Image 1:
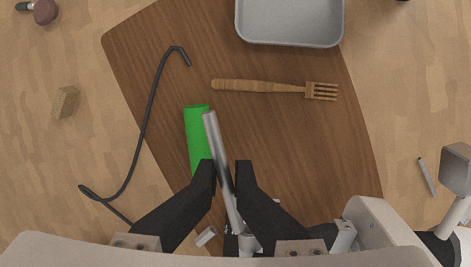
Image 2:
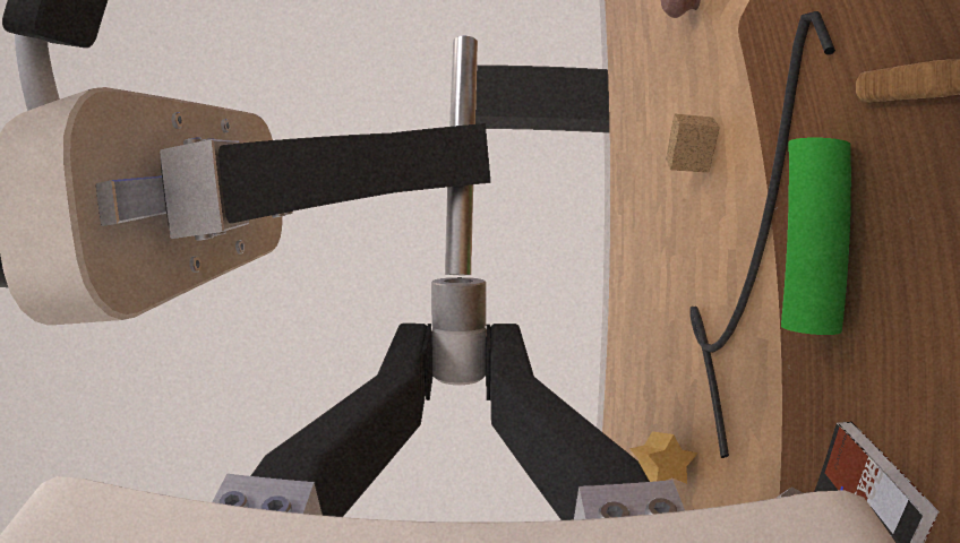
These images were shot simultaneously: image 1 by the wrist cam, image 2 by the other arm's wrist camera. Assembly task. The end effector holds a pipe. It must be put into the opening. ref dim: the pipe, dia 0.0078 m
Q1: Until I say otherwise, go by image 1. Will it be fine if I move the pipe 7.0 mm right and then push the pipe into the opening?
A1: No. Swing the pipe's rear end 9° right, pivoting on its tip. Then make that move, and push it straight in.
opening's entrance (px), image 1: (250, 229)
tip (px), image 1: (238, 229)
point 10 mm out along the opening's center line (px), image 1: (249, 216)
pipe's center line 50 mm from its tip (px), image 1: (218, 154)
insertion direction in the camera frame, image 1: [0.06, 0.96, 0.28]
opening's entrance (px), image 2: (458, 280)
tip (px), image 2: (457, 274)
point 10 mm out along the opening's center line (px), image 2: (458, 245)
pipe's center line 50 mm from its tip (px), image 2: (462, 111)
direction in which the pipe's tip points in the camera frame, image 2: [-0.02, 1.00, -0.04]
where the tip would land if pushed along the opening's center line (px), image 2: (457, 277)
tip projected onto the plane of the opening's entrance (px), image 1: (238, 230)
